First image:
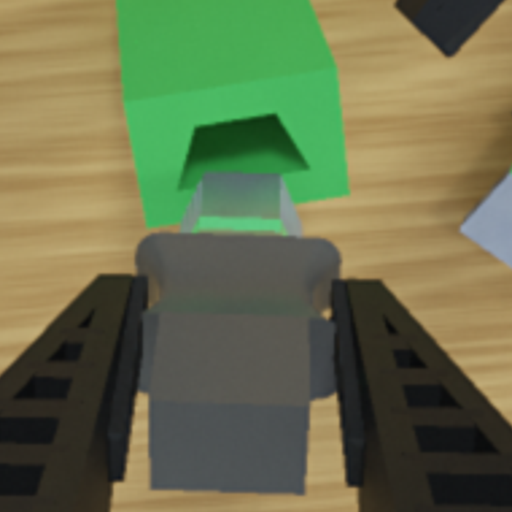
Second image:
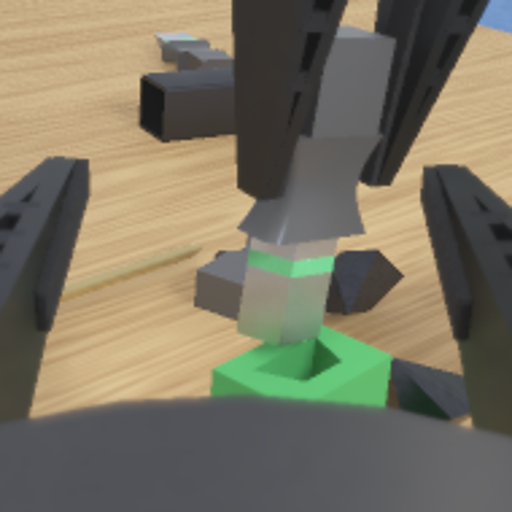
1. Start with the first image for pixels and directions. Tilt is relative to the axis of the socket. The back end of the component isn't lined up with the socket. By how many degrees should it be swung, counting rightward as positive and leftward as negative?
+7.1°

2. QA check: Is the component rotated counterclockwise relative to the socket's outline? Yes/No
No

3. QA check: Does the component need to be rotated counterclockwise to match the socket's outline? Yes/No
Yes

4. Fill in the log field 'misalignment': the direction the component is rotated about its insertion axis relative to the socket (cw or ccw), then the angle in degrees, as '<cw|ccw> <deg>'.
cw 8.7

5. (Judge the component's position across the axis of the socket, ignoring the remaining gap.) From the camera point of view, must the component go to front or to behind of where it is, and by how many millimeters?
To front, 4.9 mm
